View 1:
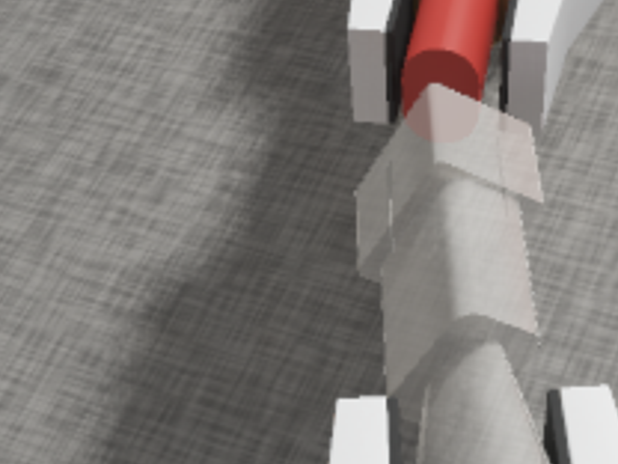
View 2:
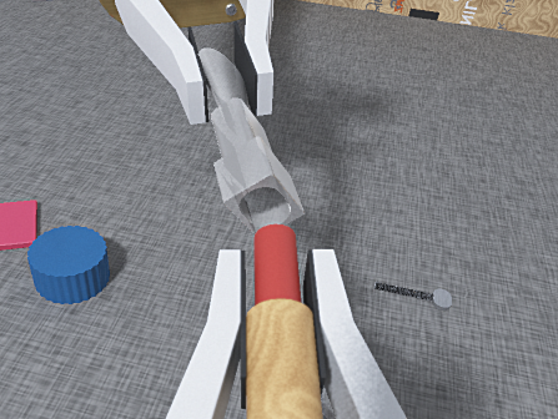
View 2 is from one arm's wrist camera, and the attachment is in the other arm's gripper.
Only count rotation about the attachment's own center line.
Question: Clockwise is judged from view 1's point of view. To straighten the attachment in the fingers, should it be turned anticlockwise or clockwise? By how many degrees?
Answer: Anticlockwise, 31°
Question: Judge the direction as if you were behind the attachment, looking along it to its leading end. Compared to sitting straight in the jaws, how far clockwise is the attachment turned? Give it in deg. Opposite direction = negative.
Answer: 31
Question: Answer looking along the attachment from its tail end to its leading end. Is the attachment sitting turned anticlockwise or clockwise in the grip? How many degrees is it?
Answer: Clockwise, 31°
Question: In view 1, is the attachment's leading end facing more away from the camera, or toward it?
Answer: Away
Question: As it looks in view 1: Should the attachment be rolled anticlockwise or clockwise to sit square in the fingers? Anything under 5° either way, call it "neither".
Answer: Anticlockwise
